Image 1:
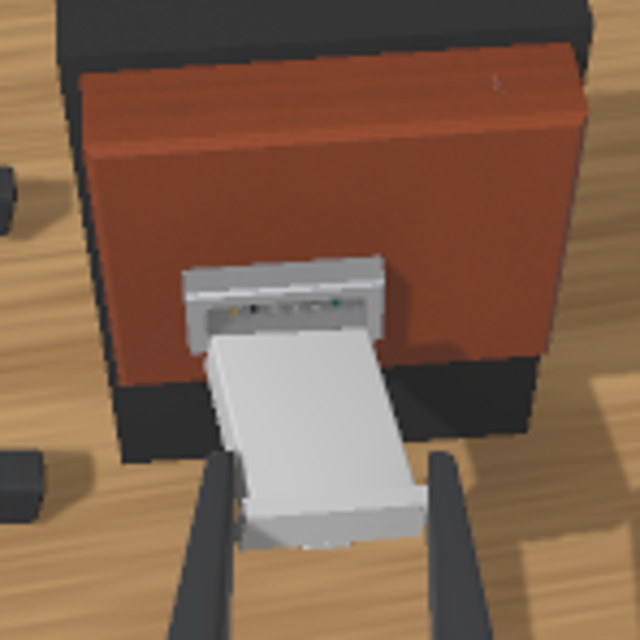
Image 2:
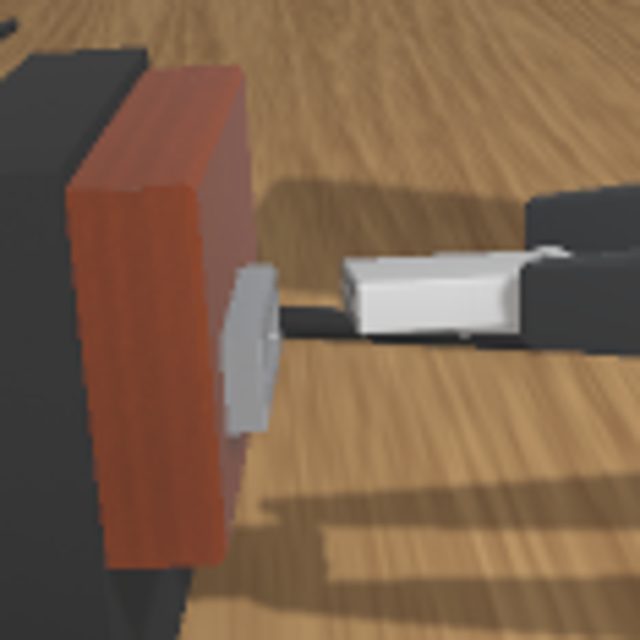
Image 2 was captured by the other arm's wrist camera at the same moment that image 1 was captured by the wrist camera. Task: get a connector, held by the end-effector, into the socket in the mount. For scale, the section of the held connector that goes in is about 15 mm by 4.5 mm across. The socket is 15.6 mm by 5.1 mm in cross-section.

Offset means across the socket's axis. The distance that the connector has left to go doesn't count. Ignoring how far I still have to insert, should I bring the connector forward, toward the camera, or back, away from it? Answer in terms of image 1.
I should bring it back.
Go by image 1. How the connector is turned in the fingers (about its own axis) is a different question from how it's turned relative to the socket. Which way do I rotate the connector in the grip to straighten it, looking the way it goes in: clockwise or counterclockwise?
counterclockwise
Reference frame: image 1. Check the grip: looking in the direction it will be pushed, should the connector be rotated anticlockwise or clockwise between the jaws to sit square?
It should be rotated anticlockwise between the jaws.
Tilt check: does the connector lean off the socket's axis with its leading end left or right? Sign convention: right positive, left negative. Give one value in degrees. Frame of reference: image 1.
-7
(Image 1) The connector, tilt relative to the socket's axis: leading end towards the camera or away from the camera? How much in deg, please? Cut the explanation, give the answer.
towards, 2°
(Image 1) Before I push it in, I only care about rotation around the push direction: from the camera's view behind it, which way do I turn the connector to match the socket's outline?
Counterclockwise
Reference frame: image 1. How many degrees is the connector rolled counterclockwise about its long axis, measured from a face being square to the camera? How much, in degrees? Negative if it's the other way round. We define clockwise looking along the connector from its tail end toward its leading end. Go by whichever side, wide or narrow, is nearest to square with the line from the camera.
-19
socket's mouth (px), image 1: (286, 320)
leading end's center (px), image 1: (286, 345)
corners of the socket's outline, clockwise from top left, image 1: (204, 308), (366, 297), (365, 331), (207, 343)
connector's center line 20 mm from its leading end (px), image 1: (334, 521)
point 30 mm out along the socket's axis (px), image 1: (315, 577)
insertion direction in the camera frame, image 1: [-0.09, -0.82, 0.57]
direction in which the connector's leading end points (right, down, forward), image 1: [-0.22, -0.82, 0.53]
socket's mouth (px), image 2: (272, 344)
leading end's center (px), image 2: (348, 296)
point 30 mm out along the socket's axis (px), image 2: (602, 332)
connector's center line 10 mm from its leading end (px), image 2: (459, 290)
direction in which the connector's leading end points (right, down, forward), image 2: [-1.00, 0.05, -0.05]
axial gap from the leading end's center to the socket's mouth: 0.007 m
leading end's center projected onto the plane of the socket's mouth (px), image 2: (268, 299)
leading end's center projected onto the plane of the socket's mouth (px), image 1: (279, 288)
